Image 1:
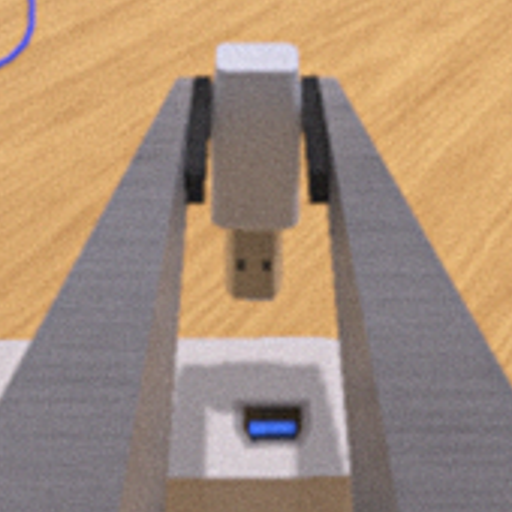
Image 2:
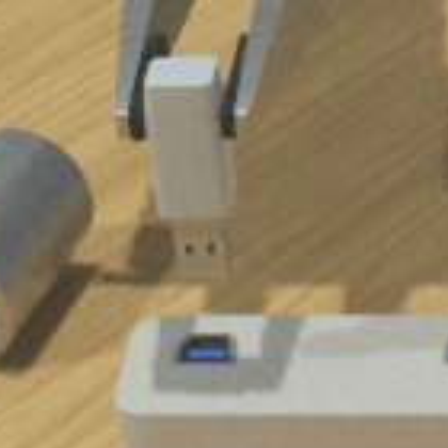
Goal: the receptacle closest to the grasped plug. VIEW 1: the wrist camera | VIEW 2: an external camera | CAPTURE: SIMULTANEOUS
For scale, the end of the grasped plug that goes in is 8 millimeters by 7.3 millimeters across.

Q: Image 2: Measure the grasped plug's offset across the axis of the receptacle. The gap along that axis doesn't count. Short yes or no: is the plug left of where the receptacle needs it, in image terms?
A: No
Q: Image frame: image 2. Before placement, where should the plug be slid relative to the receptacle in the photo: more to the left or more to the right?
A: It should be slid more to the left.
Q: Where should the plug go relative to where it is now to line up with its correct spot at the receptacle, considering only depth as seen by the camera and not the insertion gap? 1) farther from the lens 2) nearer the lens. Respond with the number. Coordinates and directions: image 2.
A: 1
